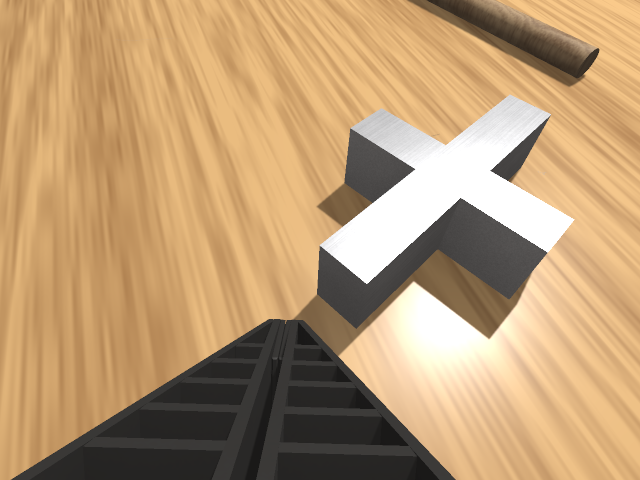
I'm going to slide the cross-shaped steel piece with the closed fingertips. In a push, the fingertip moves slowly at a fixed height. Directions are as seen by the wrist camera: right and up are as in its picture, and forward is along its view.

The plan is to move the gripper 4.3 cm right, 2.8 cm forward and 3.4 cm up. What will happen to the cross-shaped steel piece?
It slides along with almost no turn.

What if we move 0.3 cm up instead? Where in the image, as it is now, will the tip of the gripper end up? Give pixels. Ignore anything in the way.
(286, 332)
